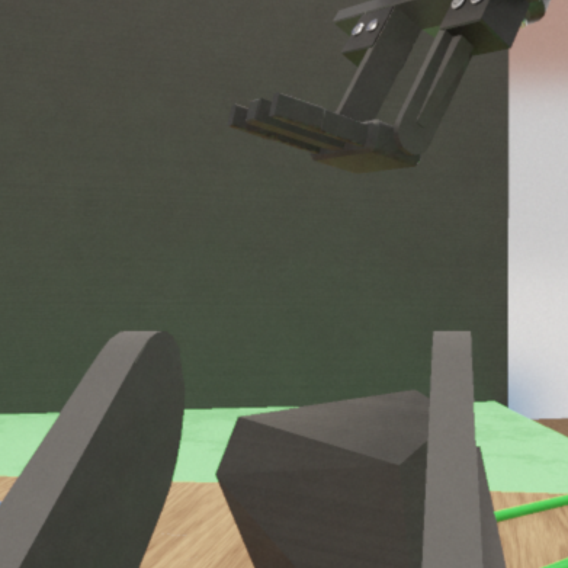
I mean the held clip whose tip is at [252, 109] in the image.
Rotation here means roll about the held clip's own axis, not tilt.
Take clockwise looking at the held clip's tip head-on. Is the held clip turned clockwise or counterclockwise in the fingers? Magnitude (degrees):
2° counterclockwise

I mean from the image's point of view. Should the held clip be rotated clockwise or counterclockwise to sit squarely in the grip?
clockwise
